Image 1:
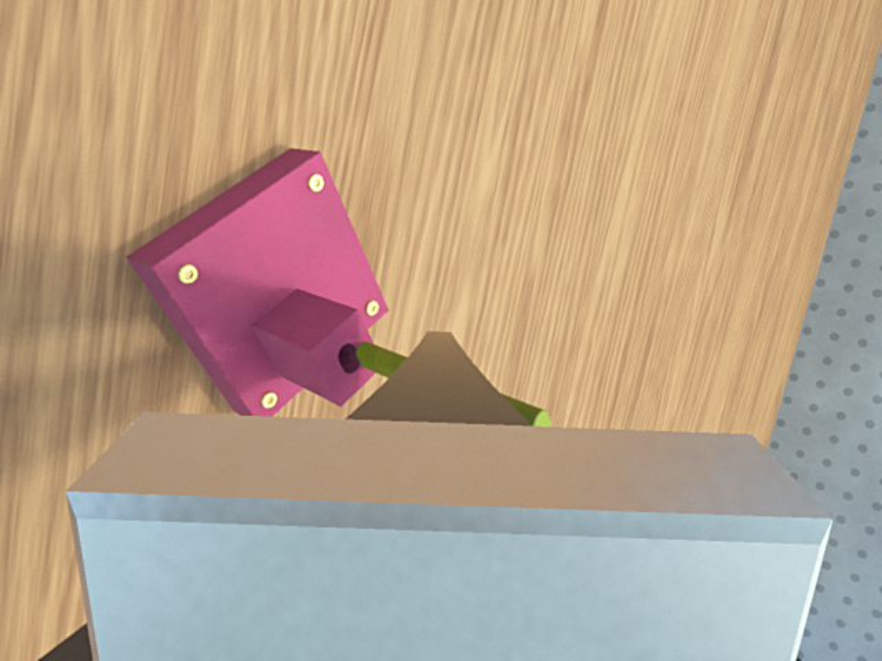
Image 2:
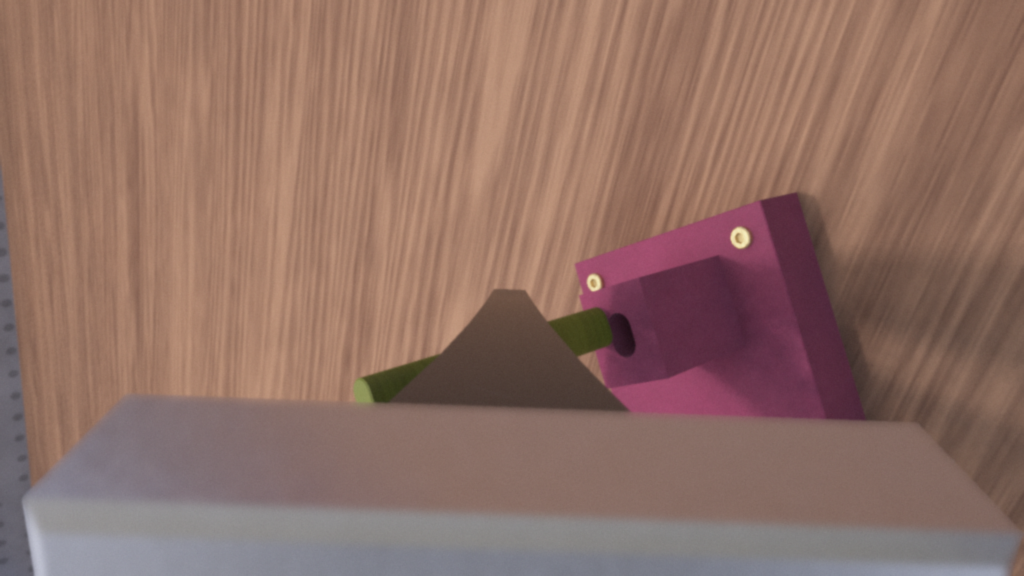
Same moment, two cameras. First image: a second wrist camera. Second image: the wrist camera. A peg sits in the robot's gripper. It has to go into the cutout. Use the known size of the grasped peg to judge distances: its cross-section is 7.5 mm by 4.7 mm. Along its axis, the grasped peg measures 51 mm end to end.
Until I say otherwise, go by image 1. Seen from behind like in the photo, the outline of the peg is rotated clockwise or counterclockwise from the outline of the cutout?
counterclockwise

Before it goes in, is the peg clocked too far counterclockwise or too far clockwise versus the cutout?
counterclockwise

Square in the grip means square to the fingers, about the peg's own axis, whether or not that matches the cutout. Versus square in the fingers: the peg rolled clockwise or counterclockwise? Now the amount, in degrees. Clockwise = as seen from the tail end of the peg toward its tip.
counterclockwise, 30°

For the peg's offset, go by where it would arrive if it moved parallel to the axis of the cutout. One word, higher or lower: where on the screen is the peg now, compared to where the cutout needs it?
higher

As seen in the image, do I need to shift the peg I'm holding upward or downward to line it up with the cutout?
downward

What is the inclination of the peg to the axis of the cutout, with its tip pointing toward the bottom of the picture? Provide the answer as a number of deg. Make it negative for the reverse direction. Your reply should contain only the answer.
0

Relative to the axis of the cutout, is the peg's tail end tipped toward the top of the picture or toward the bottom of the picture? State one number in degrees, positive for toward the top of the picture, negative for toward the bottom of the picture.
0

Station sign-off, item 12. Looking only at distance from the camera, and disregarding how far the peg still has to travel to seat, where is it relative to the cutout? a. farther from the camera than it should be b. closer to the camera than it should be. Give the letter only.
a

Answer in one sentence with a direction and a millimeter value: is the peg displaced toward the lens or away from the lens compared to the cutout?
It is displaced 4.2 mm away from the lens.
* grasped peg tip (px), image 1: (365, 354)
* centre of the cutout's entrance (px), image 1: (349, 358)
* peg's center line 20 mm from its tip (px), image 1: (426, 379)
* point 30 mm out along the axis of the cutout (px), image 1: (444, 398)
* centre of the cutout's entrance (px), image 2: (621, 335)
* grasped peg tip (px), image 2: (601, 326)
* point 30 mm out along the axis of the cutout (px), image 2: (496, 378)
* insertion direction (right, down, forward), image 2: [0.73, -0.19, 0.65]
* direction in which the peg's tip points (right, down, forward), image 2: [0.73, -0.19, 0.65]
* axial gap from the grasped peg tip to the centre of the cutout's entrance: 0.1 mm
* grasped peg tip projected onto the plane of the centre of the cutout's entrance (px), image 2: (601, 326)
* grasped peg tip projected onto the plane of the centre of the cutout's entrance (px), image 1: (365, 354)
